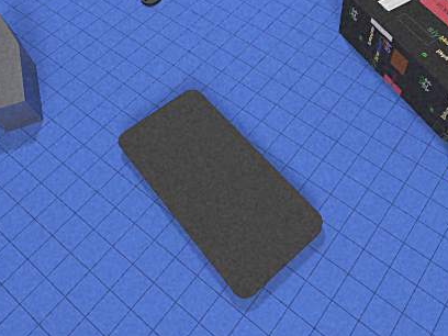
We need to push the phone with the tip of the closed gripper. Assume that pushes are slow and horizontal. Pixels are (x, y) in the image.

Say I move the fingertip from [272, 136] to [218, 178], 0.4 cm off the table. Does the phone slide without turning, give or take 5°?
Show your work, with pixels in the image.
In the image, it goes mostly left.
The center of mass is at [215, 180].
The push's line passes through the center of mass.
Pushing left, through the center of mass, slides it with almost no turn.
Answer: Yes.
